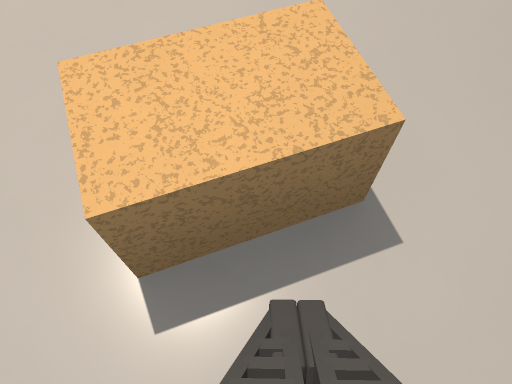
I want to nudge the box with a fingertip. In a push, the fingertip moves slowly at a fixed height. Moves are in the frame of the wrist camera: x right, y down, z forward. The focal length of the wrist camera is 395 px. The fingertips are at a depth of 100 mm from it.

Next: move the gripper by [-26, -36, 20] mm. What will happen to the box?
It slides, and turns clockwise by about 25° (seen from above).

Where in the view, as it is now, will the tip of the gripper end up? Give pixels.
[202, 174]
